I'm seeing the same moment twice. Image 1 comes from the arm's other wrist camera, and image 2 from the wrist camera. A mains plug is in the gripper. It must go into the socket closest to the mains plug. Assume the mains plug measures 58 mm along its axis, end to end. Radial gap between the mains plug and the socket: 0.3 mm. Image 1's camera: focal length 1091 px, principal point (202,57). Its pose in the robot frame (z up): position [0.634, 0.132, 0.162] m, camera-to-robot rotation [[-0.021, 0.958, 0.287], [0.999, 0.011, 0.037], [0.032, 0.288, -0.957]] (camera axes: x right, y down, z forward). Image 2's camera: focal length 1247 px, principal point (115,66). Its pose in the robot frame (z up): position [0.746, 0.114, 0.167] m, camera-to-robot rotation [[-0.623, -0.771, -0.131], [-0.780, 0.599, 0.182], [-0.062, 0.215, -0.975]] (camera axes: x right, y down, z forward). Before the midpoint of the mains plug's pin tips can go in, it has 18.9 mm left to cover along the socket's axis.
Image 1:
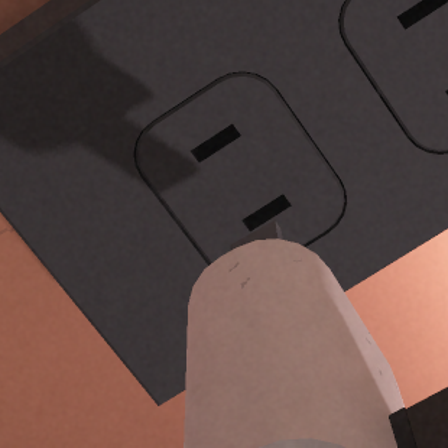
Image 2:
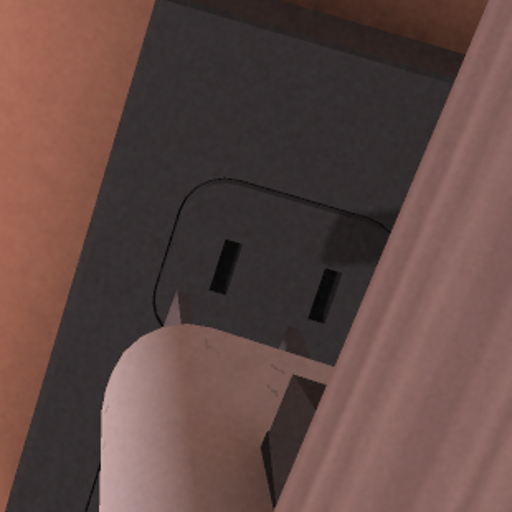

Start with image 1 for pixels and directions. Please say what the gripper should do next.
Swing the mains plug's back end 3° to the far side, pivoting on its leading end. Roll it 3° counterclockwise, as seen from its back end. Shift the mains plug 2.8 mm left and 5.8 mm to the near side. Then push it straight in.
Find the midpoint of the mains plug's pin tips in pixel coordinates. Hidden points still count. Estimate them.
(281,277)
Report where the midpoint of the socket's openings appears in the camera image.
(241,178)
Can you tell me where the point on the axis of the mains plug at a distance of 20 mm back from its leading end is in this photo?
(294,359)
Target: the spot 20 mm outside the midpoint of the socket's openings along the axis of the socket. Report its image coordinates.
(252,243)
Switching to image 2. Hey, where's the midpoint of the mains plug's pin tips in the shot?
(229,334)
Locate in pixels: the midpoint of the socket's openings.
(275,281)
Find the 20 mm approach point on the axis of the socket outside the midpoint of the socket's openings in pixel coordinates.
(287,353)
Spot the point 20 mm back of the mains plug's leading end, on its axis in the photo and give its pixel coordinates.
(247,430)
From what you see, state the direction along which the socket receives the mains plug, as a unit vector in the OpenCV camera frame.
[0.06, -0.22, 0.97]
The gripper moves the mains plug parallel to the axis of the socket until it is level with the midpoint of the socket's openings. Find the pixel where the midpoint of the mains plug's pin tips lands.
(224,268)
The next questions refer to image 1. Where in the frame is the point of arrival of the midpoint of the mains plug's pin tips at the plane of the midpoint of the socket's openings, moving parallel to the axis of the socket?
(268,212)
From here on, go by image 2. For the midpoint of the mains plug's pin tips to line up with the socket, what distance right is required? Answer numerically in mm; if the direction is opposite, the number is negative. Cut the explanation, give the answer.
6.0
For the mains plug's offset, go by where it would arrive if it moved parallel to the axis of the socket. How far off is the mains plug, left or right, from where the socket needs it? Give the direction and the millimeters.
6.0 mm left
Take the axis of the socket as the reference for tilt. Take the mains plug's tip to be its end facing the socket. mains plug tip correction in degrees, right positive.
3
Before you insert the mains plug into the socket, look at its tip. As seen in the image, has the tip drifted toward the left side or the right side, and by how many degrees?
The left side, 3 degrees
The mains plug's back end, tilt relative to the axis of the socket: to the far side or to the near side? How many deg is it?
2° to the far side
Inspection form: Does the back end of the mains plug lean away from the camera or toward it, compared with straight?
The back end leans 2° away from the camera.
